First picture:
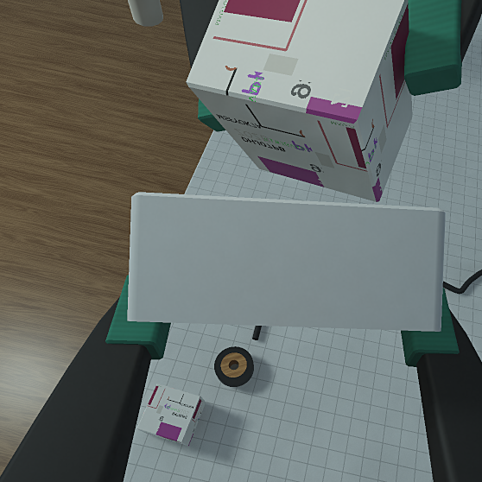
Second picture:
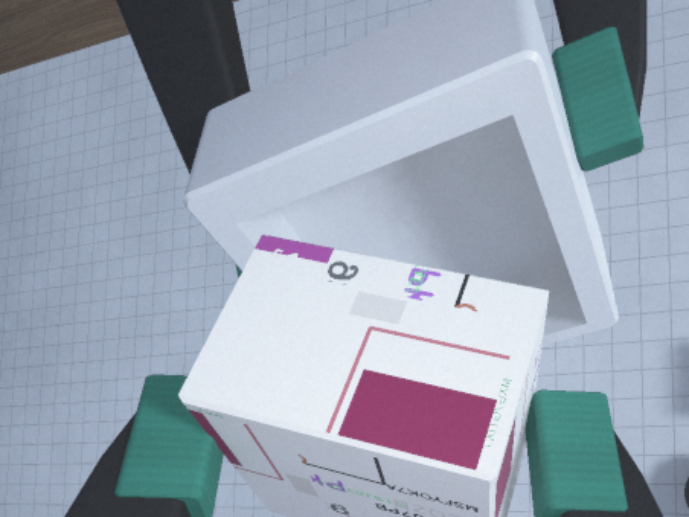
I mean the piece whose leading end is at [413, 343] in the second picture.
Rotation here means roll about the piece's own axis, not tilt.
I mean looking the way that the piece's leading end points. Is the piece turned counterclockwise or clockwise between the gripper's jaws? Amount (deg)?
Counterclockwise, 8.9 degrees
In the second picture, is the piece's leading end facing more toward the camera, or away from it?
Away
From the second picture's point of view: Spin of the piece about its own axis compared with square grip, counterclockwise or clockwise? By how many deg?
Counterclockwise, 8.9 degrees
